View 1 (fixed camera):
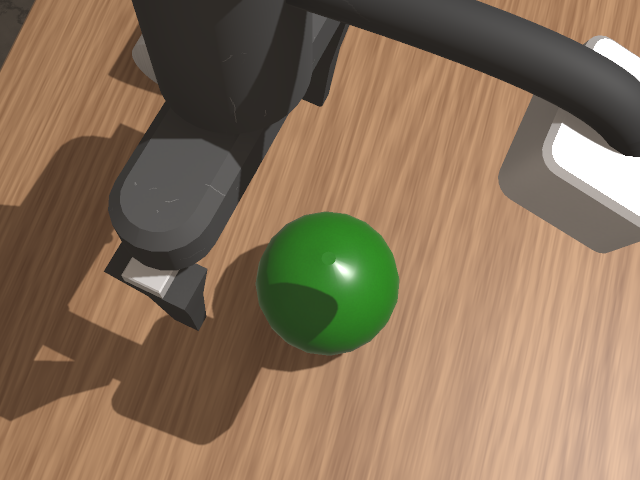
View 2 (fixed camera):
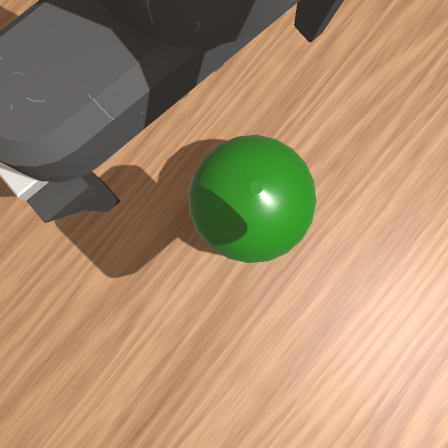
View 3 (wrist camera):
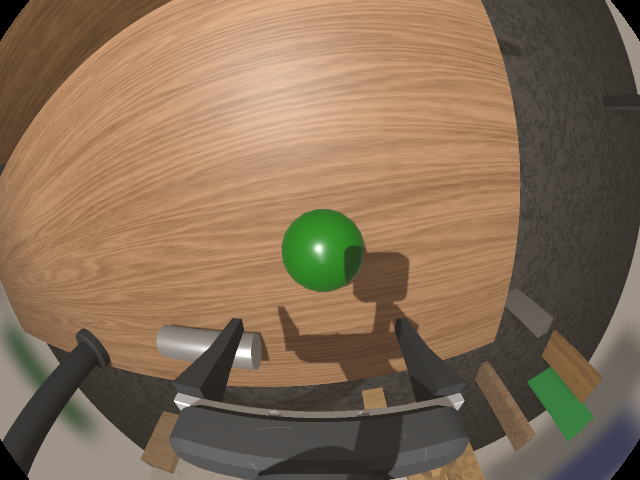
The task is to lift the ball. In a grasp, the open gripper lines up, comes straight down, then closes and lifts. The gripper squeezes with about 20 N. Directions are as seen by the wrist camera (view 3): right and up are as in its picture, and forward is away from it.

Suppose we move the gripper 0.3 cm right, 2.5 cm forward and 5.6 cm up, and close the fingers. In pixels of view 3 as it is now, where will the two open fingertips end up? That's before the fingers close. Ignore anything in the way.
(255, 240) and (391, 240)

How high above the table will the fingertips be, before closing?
3.9 cm

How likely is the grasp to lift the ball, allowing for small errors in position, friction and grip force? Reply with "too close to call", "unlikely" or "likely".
likely
